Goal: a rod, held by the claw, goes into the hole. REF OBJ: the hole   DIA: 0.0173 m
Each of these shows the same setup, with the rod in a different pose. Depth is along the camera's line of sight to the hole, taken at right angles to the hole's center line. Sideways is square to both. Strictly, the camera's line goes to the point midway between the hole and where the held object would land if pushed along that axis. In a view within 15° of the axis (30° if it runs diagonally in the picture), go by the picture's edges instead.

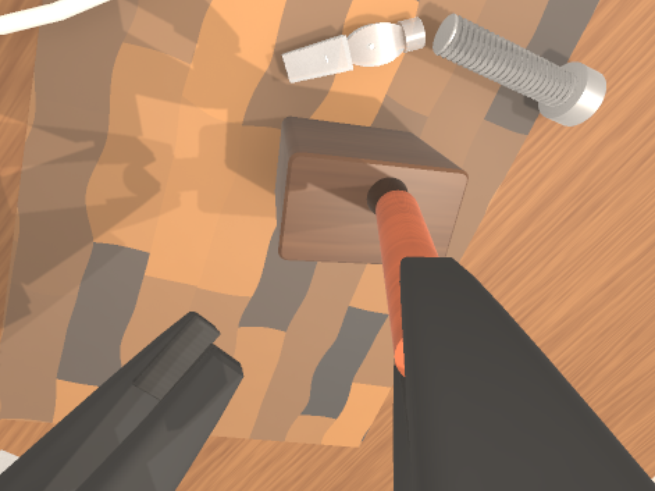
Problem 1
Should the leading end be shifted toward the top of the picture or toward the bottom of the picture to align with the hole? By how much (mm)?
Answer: 2 mm up

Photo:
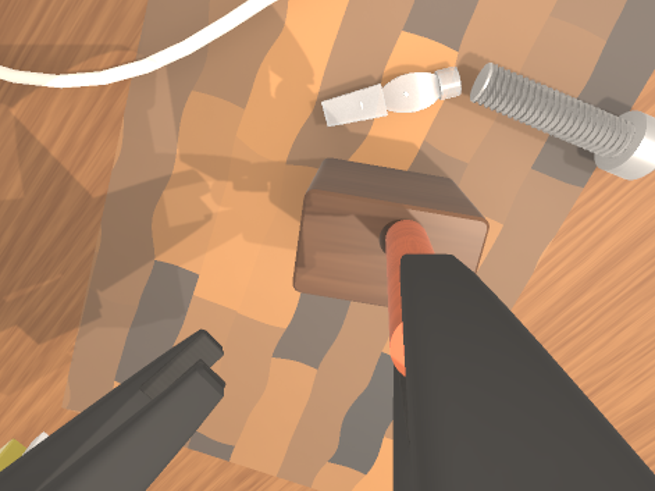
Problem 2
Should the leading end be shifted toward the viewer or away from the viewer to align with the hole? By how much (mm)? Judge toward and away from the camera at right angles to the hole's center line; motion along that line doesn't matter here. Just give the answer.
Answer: 0 mm

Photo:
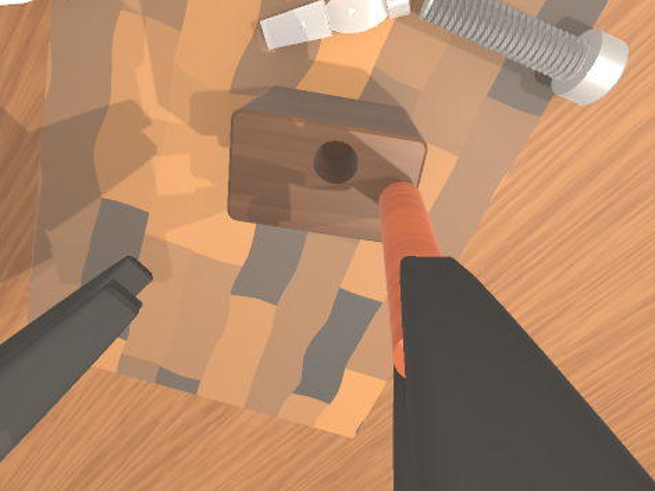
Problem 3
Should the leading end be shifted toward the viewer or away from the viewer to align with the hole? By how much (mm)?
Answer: 15 mm toward

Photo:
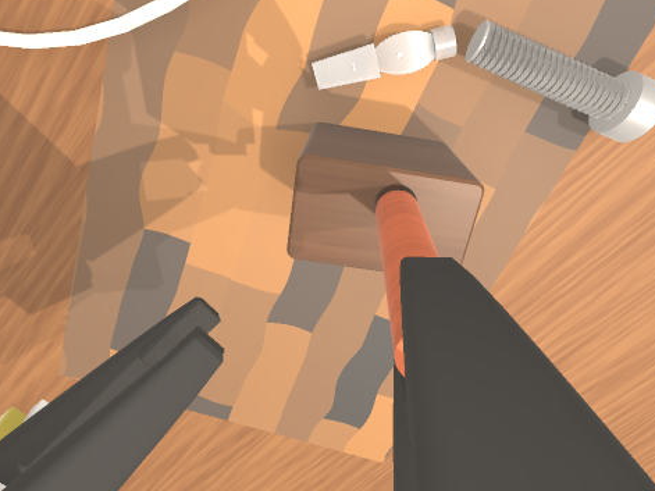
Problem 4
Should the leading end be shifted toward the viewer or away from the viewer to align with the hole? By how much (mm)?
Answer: 0 mm

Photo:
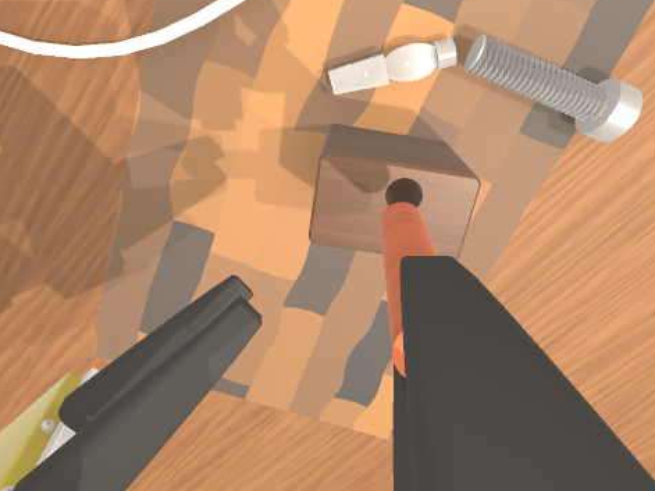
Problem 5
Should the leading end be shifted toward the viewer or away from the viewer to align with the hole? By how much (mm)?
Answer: 2 mm away

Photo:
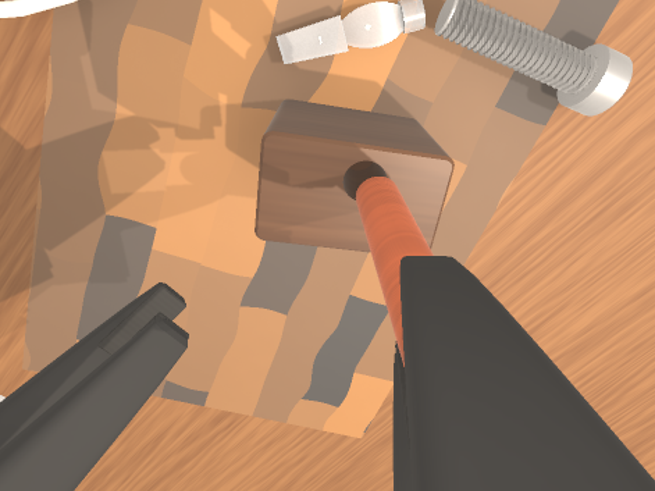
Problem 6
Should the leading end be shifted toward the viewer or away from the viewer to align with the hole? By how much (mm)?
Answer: 4 mm toward

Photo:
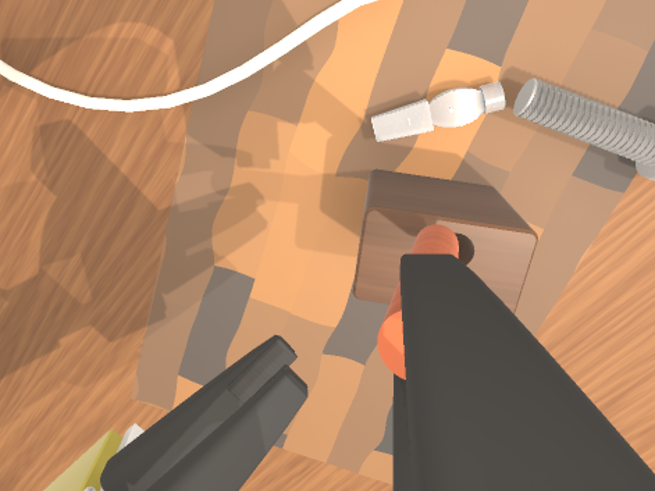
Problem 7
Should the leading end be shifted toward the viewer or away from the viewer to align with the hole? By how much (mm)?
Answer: 13 mm away
